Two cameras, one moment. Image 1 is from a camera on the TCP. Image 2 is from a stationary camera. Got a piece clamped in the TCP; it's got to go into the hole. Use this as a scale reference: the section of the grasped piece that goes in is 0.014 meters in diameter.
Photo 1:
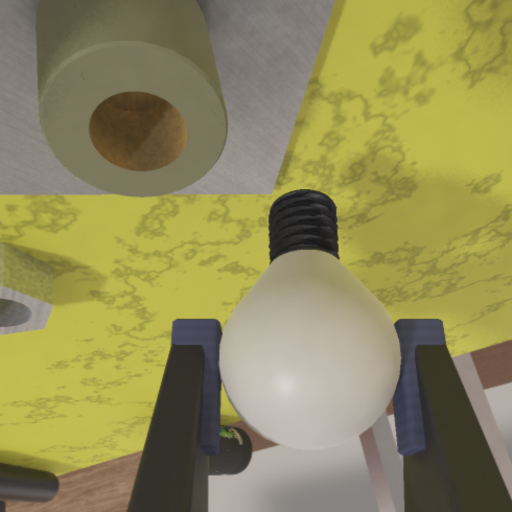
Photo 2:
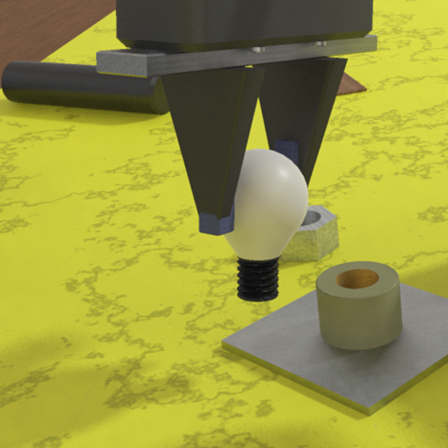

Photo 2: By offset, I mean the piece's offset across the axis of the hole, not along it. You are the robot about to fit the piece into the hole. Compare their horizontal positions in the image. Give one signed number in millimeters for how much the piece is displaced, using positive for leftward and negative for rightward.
+33.3 mm
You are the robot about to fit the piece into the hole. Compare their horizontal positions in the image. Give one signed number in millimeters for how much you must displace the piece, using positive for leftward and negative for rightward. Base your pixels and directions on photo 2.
-33.3 mm
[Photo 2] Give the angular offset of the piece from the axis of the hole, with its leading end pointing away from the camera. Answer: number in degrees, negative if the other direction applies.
-9
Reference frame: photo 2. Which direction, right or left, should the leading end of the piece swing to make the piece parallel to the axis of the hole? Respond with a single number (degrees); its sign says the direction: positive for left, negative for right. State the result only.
-7
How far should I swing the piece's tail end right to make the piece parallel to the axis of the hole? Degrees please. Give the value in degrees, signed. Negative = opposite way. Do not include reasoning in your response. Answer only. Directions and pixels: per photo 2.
-7
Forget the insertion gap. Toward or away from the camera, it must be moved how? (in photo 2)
Away from the camera
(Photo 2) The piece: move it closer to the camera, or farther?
Farther
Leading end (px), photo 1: [302, 211]
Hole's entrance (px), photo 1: [139, 135]
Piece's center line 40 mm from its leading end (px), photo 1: [309, 400]
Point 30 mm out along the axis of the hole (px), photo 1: [162, 303]
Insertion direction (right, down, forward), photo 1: [-0.19, -0.92, 0.33]
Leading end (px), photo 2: [257, 295]
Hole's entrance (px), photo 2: [357, 278]
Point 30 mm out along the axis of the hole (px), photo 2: [350, 195]
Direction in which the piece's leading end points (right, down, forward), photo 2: [-0.02, 0.99, 0.17]
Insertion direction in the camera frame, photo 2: [0.08, 0.94, 0.32]
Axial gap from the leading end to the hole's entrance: 2.6 mm
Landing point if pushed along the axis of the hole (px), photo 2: [258, 303]
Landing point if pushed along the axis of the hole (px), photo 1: [299, 201]
